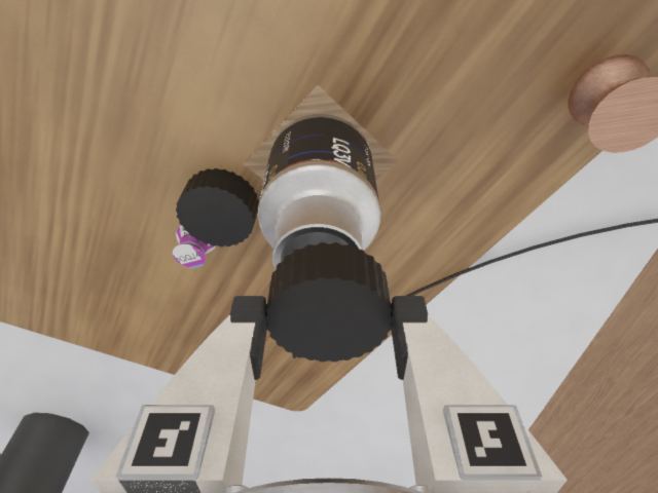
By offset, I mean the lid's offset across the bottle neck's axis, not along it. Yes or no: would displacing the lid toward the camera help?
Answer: Yes

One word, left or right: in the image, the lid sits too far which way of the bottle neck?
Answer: right

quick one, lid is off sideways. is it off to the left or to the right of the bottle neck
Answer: to the right

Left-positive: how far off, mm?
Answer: -4 mm
